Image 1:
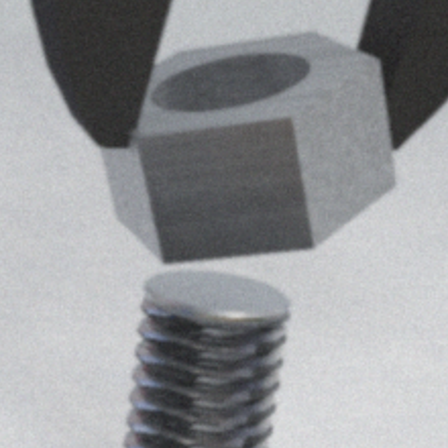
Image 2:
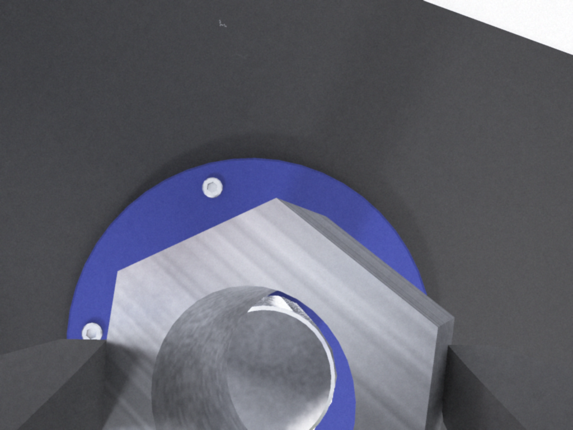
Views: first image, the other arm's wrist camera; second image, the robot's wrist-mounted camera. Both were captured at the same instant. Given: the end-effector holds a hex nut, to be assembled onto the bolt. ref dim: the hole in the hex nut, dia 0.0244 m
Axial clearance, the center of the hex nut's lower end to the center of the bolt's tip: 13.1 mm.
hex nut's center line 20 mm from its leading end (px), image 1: (230, 83)
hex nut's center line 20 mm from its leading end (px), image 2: (248, 396)
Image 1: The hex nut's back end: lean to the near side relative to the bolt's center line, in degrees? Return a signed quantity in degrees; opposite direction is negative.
11
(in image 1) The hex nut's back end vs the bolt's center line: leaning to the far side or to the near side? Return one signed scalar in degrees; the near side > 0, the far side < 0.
11
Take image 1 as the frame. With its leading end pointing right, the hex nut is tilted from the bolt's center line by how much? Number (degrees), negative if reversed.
17
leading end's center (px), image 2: (305, 372)
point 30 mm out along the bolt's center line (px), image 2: (257, 418)
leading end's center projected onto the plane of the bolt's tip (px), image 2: (301, 360)
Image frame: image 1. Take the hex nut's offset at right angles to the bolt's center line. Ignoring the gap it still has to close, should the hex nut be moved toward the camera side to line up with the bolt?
Yes
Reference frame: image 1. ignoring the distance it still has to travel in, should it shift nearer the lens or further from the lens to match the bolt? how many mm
nearer the lens, 5.6 mm
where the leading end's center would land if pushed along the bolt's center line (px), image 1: (241, 283)
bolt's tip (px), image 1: (217, 290)
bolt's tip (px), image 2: (264, 377)
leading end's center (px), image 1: (252, 203)
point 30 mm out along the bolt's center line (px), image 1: (243, 99)
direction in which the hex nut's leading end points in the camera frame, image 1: [0.23, 0.88, 0.41]
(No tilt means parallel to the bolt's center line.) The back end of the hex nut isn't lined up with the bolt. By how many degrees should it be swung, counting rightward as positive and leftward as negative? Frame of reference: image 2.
+21°
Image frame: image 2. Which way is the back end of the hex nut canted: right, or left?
It's canted left.
